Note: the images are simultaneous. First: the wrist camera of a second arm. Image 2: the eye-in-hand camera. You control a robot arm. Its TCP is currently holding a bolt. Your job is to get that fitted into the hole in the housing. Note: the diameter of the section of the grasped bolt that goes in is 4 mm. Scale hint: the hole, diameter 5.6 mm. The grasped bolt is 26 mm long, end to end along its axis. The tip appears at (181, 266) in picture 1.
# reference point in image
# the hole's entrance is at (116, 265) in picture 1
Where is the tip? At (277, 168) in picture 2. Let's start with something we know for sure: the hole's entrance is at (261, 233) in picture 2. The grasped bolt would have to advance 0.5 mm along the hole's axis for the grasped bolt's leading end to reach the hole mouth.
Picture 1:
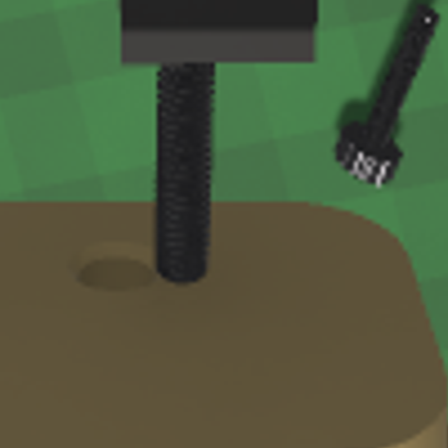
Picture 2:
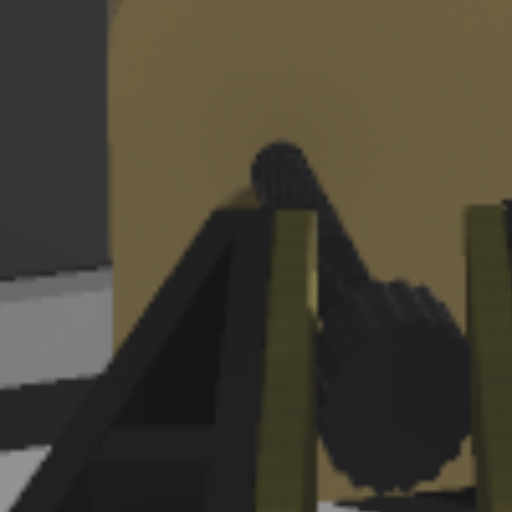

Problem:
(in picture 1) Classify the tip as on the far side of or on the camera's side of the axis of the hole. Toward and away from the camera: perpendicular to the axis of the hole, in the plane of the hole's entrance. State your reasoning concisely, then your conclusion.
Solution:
Picture 1: tip at (181, 266), hole at (116, 265)
Picture 2: tip at (277, 168), hole at (261, 233)
Let g be the gap along the axis, d the offset away from picture 1's camera, and s the offset to the right in picture 1
s ≈ 4.6 mm
In picture 1 it looks -0.1 mm out along the axis: 0.9 g + 0.44 d - 0.01 s = -0.1
In picture 2 it looks 1.6 mm across the axis (right is positive): -1.0 d + 0.09 s = 1.6
Solving: g = 0.5 mm, d = -1.2 mm
So: Camera's side
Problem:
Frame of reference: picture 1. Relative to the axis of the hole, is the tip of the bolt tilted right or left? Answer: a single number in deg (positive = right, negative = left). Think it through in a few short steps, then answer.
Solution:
Tip at (181, 266)
10 mm back along its center line: (184, 139)
If it were straight, that would be at (181, 125)
The difference has a component of 2.6 px right
At about 14.27 px/mm, that's 2.6 / 14.27 = 0.2 mm
Its back end leans asin(0.2 / 10) = 1° that way, so its tip points left
So: -1
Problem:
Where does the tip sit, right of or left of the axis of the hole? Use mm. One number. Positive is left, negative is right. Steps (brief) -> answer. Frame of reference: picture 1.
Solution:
Tip at (181, 266), hole at (116, 265)
Gap along the axis ≈ 0.5 mm
Pushed straight in, it lands at (181, 273)
Its miss has a component of 64.7 px right
Scale that way ≈ 14.08 px/mm
Offset = 64.7 / 14.08 = 4.6 mm
So: -4.6
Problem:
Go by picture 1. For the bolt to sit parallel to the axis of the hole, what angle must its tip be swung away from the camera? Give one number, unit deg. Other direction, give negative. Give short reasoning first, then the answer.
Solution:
If it were straight, the bolt would be seen about 64° from end-on
It's seen about 52° from end-on
Its back end leans 64 - 52 = 12° towards the camera, so its tip points away from the camera
So: -12
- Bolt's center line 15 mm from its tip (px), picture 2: (342, 291)
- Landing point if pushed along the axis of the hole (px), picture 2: (276, 164)
